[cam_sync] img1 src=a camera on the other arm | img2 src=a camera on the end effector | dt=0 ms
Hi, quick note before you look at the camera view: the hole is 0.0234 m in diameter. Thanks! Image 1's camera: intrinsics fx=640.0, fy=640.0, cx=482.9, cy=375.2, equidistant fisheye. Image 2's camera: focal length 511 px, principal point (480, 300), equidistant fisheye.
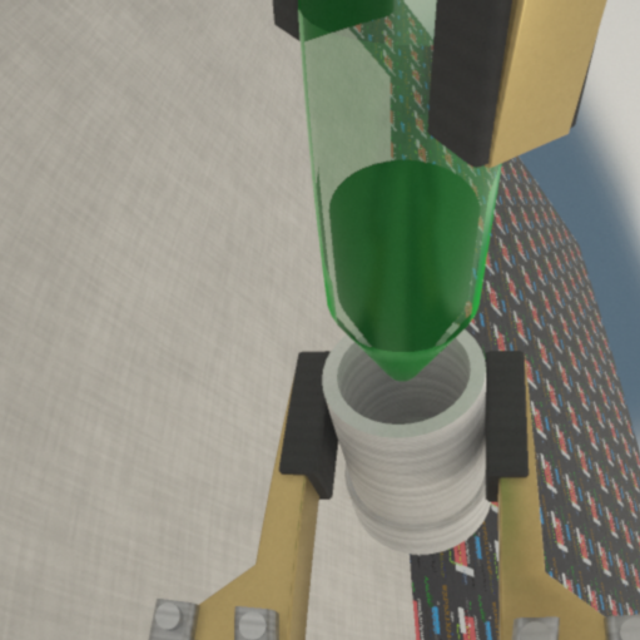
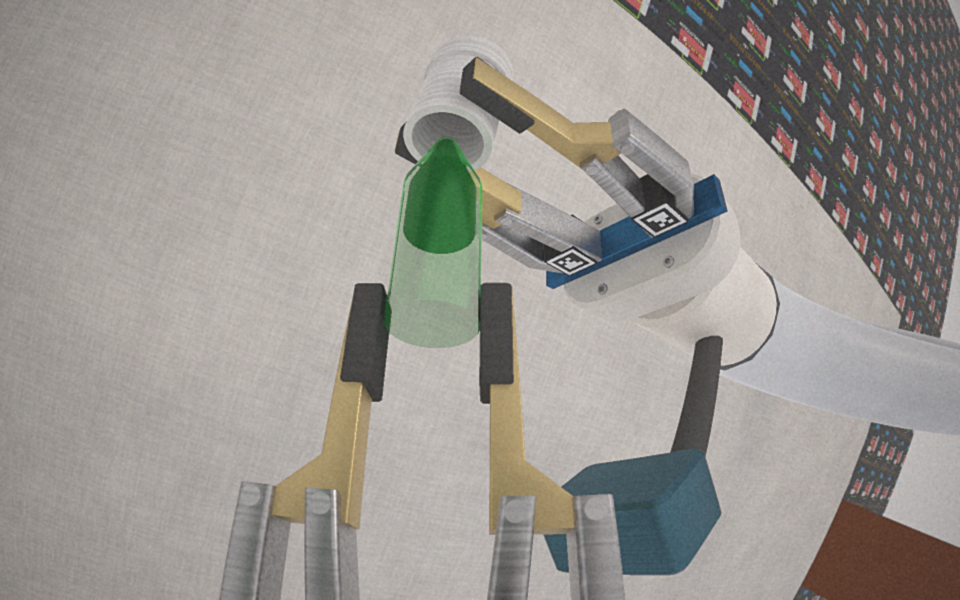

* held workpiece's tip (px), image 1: (402, 367)
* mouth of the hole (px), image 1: (403, 369)
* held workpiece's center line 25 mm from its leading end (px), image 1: (403, 268)
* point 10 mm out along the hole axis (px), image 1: (397, 329)
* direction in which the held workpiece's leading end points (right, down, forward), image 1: [-0.11, 0.55, 0.83]
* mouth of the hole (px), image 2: (447, 141)
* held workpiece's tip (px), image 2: (446, 142)
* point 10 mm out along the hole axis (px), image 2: (440, 162)
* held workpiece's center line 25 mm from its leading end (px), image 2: (441, 199)
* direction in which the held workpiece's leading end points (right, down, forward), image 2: [0.01, -0.84, 0.54]
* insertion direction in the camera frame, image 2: [0.17, -0.83, 0.52]
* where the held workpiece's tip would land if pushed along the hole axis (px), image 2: (447, 141)
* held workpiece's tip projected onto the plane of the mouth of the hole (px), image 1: (402, 369)
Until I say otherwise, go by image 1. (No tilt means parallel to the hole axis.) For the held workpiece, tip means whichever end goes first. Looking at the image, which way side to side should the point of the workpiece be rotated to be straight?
Right
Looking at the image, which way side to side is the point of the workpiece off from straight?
Left
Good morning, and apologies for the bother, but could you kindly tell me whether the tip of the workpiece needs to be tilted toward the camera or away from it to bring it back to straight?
Toward
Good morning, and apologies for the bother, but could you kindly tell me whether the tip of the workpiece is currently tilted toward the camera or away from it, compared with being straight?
Away
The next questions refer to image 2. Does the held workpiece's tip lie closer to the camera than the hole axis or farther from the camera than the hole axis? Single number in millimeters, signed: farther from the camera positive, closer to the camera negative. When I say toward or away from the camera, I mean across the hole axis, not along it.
0.1
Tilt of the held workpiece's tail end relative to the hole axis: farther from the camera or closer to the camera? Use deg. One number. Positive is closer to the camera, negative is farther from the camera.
3
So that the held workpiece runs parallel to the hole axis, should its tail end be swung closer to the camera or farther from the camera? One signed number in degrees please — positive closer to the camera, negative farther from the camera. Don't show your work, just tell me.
-3
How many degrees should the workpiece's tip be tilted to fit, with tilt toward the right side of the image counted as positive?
8°
